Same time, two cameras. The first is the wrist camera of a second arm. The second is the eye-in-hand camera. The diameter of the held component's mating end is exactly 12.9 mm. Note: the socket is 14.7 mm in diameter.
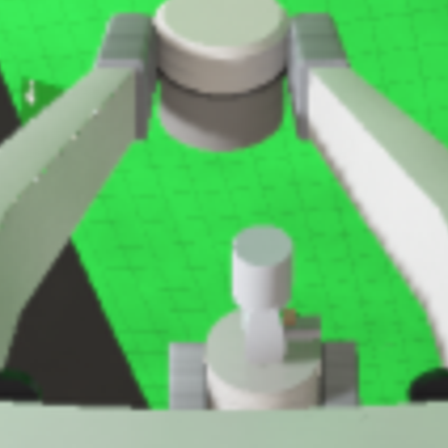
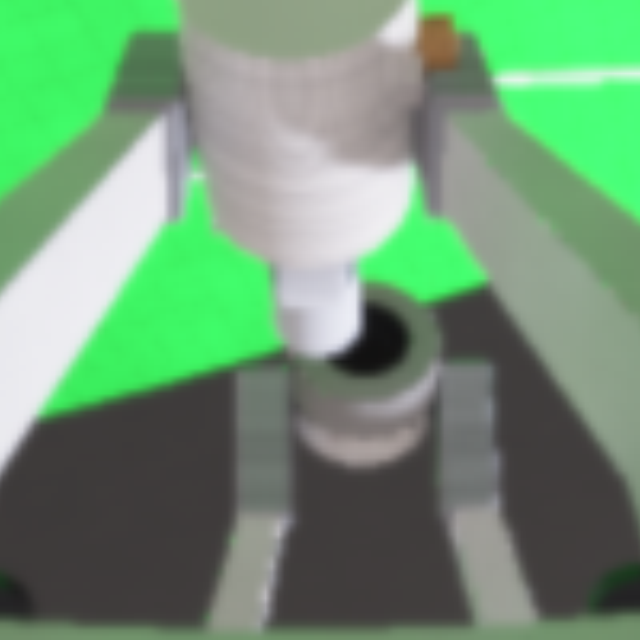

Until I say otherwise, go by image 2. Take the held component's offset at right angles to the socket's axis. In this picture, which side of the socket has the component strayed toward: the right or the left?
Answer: It has strayed toward the left.
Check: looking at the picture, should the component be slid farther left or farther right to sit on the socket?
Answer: Farther right
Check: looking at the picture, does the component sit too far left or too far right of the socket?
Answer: Too far left
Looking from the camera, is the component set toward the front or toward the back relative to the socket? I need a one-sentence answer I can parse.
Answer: It is set toward the front.
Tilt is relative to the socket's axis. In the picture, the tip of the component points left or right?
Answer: right
